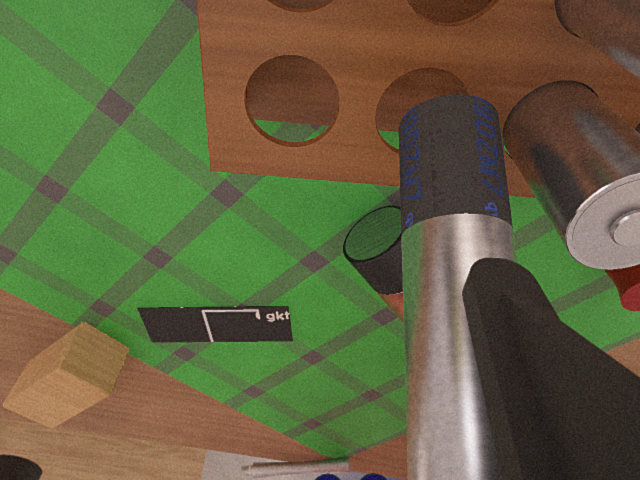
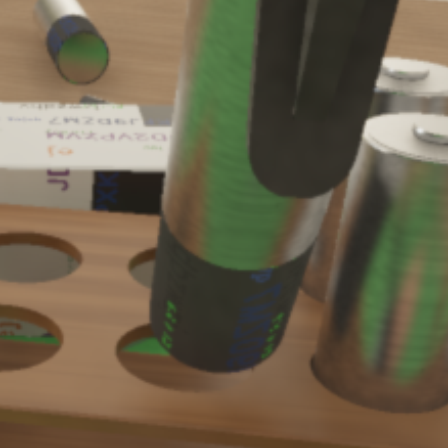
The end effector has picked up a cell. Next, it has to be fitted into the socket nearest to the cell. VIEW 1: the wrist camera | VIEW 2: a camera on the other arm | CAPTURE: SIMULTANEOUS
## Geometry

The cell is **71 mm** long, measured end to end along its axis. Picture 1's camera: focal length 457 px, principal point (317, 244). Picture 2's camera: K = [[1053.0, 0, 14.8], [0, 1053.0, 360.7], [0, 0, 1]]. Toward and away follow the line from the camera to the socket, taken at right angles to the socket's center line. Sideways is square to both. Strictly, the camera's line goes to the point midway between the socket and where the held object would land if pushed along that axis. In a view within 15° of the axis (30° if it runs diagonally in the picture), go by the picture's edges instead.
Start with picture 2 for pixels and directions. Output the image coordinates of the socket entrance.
(184, 354)

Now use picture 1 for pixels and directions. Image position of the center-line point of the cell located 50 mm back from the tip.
(464, 359)

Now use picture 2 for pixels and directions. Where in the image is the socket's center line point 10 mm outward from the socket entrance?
(191, 298)

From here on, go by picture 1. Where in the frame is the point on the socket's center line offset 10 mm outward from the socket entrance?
(429, 135)

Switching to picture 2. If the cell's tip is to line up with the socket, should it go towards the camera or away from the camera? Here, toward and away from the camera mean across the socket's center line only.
Towards

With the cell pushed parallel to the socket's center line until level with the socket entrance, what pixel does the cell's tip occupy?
(211, 353)

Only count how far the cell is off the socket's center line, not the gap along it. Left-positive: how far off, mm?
-4 mm

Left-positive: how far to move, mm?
4 mm

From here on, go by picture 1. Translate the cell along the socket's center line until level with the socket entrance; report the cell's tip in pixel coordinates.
(441, 112)

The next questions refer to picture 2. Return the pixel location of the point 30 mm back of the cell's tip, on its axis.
(245, 188)

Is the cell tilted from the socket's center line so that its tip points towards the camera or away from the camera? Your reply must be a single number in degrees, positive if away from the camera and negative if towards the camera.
+27.9

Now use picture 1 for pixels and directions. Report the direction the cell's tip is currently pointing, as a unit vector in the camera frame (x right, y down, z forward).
[0.04, -0.93, 0.38]

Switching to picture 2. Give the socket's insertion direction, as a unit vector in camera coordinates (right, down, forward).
[-0.02, 0.86, 0.52]

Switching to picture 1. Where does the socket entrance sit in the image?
(422, 115)

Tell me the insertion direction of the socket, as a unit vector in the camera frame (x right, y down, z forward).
[0.03, -0.64, 0.77]

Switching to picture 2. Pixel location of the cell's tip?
(216, 316)

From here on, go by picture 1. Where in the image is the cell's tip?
(447, 125)
